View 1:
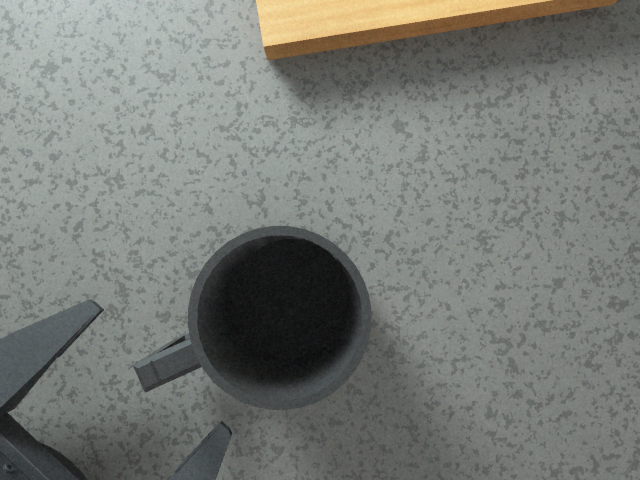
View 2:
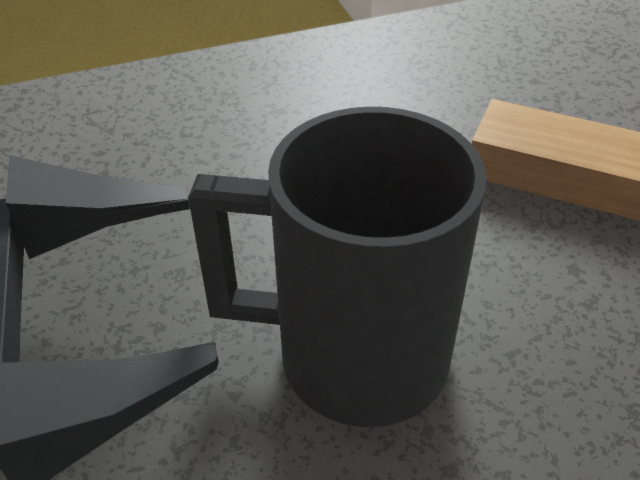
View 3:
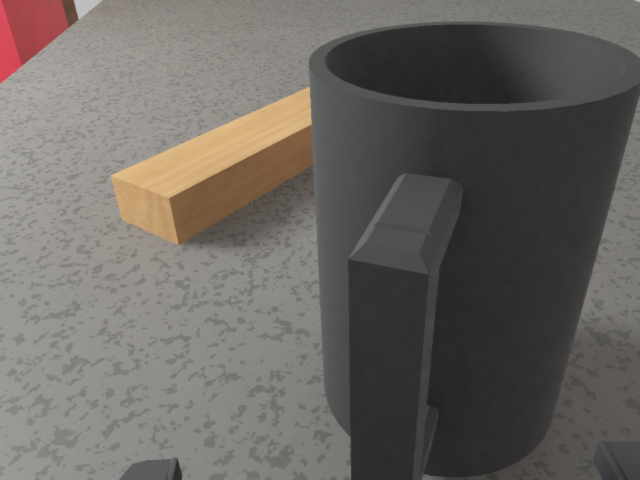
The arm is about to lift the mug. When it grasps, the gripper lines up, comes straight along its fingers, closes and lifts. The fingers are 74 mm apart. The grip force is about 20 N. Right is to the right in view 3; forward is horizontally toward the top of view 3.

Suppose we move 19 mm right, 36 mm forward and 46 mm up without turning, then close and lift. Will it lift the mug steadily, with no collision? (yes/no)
no

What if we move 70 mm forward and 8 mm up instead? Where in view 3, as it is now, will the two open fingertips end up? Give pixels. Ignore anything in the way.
(228, 226) and (497, 215)
